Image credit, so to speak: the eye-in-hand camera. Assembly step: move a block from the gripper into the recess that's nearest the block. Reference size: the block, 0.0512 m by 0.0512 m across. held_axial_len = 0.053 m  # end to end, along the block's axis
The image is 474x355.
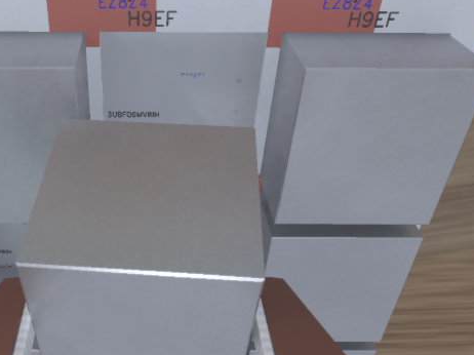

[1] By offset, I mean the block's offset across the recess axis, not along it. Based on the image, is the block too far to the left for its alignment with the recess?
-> Yes

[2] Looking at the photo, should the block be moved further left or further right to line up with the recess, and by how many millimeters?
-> Further right, 9.3 mm

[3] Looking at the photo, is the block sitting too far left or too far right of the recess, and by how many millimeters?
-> Too far left, 9.3 mm

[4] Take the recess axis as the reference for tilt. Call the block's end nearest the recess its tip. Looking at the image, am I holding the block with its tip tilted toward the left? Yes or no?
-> No

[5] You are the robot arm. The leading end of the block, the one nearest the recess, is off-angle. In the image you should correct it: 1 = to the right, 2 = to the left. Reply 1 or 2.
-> 2

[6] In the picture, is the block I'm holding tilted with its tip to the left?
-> No

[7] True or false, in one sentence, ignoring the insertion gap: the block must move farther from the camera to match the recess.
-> False, it must not move farther from the camera.

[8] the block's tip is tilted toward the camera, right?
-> yes

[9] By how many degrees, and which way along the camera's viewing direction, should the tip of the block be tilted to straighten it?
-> 8° away from the camera
